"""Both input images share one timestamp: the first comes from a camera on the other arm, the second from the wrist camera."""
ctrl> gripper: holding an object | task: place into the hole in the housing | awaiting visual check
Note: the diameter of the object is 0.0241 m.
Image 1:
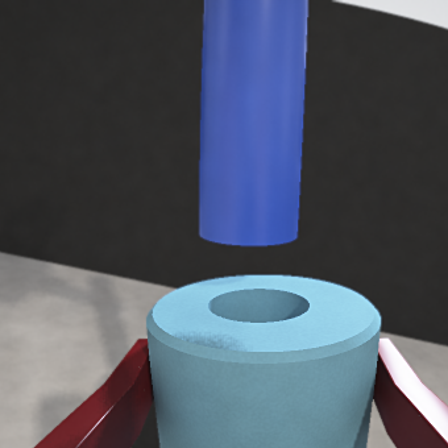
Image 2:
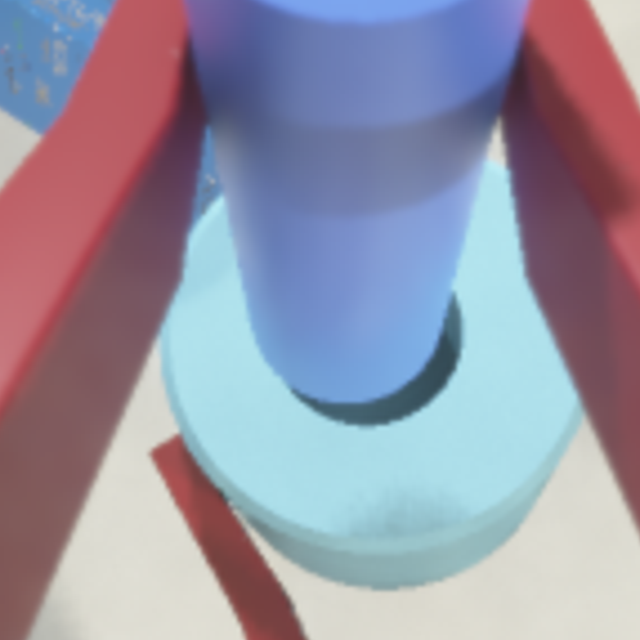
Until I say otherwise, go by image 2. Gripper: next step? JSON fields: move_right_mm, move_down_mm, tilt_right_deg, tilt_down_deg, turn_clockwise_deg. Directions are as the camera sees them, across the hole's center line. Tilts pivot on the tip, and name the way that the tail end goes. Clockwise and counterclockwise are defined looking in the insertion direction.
{"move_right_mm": 2.1, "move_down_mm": -1.4, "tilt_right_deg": -3, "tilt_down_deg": 0, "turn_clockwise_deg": 0}
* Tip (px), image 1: (248, 234)
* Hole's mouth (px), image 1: (258, 304)
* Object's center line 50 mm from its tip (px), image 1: (255, 30)
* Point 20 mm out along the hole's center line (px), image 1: (258, 227)
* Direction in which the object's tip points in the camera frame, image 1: [-0.04, 0.92, 0.38]
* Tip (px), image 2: (345, 309)
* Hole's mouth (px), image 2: (366, 331)
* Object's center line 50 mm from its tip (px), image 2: (349, 184)
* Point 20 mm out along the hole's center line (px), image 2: (362, 295)
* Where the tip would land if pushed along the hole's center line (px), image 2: (351, 341)
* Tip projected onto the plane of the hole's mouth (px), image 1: (249, 304)
